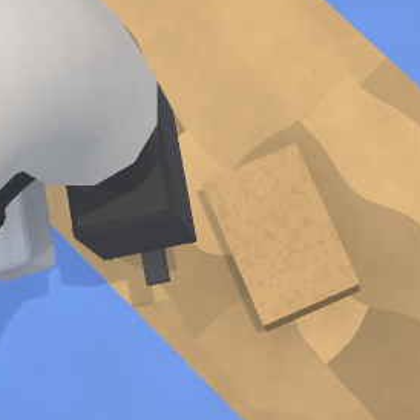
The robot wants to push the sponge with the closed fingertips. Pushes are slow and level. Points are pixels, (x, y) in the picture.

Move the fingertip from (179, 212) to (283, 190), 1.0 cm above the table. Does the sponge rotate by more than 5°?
Yes.
